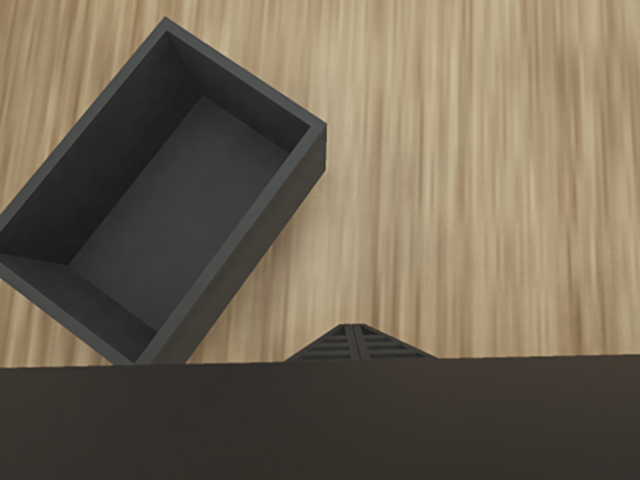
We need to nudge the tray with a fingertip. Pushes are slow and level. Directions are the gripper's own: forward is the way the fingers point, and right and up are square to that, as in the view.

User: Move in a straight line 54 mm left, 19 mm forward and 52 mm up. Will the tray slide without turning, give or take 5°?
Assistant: No

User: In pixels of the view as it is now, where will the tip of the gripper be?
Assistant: (197, 177)
